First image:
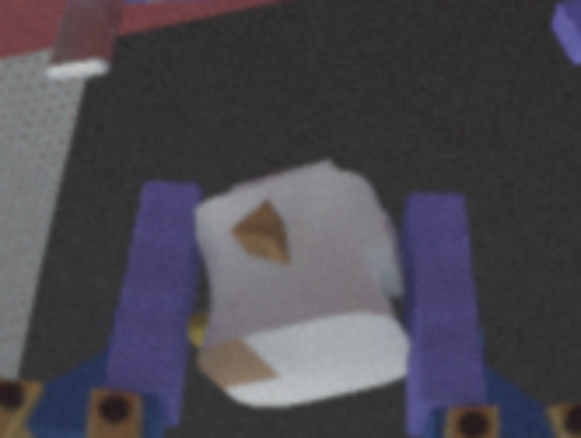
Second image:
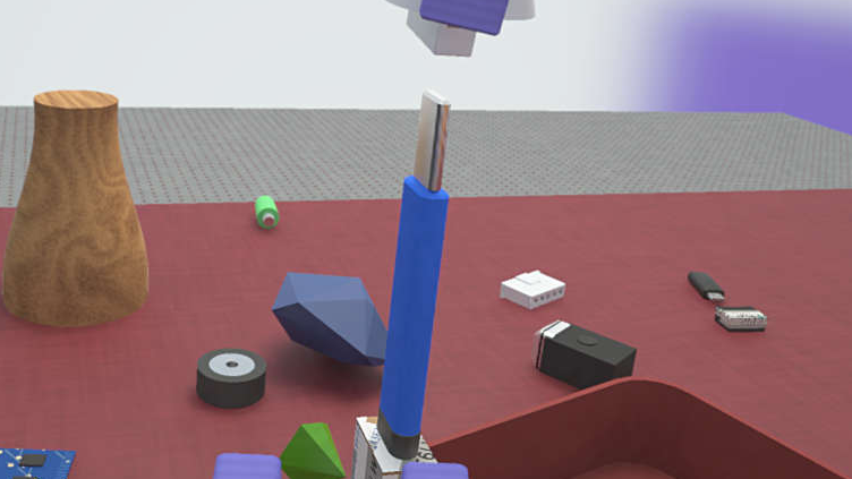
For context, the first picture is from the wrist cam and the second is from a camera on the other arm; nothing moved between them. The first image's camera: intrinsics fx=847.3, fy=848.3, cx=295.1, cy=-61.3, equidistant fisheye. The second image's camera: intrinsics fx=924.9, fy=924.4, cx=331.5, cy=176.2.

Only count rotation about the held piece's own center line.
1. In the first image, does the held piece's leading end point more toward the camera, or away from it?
Away
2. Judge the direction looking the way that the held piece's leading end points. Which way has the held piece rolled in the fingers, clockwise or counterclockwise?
Counterclockwise
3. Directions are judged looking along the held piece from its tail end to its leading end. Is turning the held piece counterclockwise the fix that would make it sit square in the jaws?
No
